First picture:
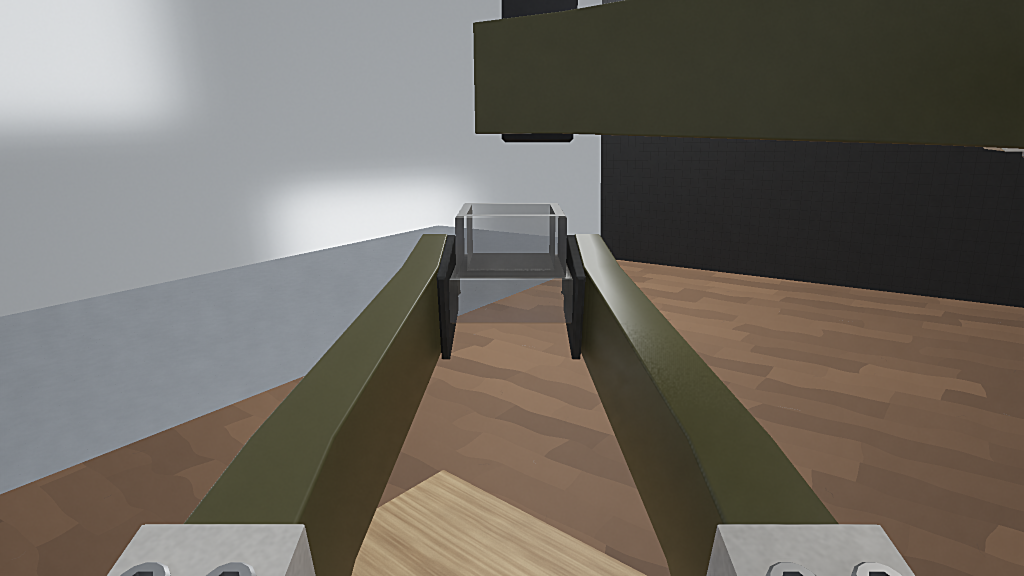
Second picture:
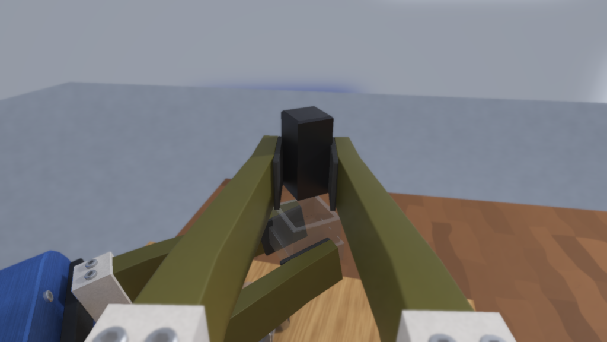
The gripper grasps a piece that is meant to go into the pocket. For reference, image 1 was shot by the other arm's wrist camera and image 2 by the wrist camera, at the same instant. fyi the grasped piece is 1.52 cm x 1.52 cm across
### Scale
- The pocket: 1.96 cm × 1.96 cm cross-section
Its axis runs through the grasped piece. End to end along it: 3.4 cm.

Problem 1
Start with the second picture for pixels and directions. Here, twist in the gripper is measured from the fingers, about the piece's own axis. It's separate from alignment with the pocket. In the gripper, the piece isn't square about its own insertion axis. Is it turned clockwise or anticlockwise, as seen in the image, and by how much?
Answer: anticlockwise, 27°
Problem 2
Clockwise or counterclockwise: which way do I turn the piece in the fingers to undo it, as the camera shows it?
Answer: clockwise
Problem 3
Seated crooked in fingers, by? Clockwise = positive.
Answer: -27°
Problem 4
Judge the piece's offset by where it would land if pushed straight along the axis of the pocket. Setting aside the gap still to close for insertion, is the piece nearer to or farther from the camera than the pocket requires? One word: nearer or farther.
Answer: nearer
